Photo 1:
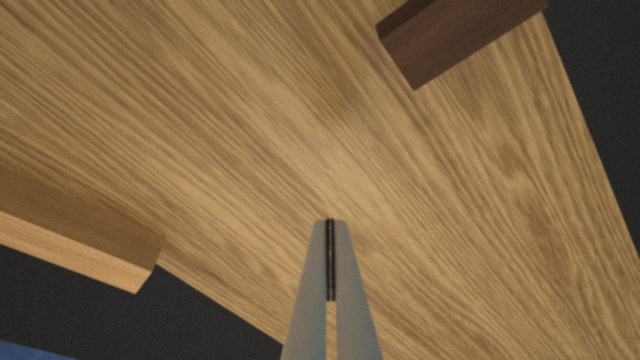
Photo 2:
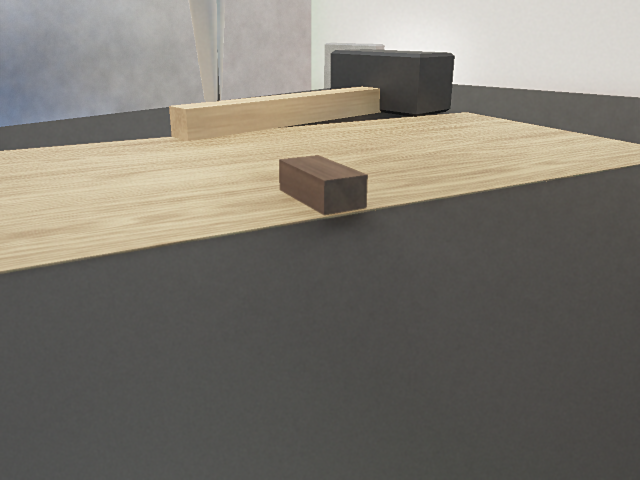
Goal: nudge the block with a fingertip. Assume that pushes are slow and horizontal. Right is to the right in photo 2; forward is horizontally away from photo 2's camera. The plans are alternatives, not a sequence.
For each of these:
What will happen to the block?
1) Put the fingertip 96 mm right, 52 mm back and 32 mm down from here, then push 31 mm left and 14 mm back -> It slides, and turns clockwise by about 30° (seen from above).
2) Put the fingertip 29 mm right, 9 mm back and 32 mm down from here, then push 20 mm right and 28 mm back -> It slides along with almost no turn.
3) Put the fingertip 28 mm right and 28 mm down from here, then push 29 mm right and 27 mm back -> It slides, and turns clockwise by about 10° (seen from above).
